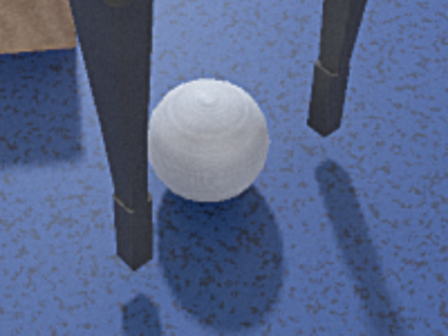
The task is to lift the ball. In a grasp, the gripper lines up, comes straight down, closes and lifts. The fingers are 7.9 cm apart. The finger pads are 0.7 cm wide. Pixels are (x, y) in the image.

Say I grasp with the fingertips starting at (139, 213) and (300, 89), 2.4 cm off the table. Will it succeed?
Yes
